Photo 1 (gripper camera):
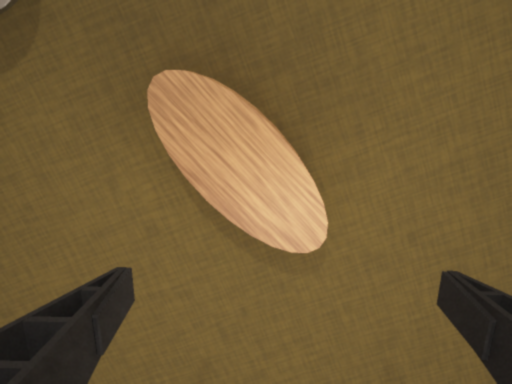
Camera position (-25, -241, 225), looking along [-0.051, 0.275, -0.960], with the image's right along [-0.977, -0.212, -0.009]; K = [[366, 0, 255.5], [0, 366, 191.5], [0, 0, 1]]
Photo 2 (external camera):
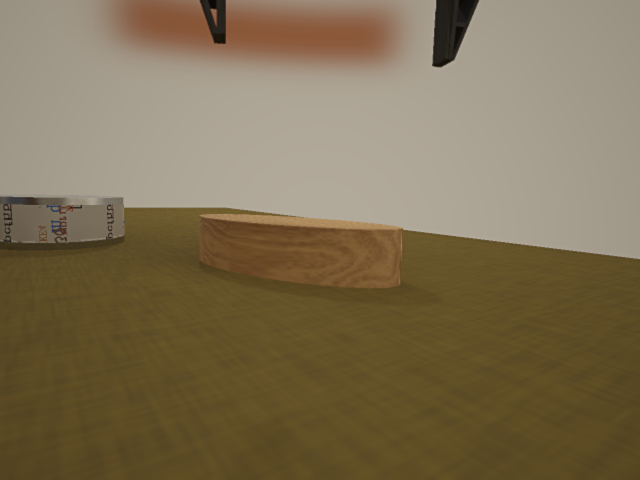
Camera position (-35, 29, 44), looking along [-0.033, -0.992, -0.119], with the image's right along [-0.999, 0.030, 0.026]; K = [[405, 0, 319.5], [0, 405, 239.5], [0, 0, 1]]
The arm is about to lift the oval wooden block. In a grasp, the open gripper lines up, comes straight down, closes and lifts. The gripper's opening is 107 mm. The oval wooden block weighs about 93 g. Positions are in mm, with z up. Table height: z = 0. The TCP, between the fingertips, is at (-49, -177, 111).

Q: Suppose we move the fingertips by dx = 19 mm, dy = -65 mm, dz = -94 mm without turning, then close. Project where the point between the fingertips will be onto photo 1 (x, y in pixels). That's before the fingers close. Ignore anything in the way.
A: (267, 84)

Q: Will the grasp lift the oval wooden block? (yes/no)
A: no

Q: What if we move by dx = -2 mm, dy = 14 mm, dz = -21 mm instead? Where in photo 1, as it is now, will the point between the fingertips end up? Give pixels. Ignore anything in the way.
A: (278, 290)

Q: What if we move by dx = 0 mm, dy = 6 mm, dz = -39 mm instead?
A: (276, 251)

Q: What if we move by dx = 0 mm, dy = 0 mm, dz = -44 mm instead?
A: (279, 235)

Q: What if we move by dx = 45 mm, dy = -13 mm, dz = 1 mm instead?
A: (163, 226)

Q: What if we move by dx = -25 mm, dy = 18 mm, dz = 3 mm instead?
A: (343, 347)

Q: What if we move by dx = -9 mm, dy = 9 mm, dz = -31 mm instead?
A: (295, 269)

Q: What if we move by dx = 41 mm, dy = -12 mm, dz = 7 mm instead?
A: (171, 240)

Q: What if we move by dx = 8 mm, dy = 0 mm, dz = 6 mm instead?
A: (263, 290)
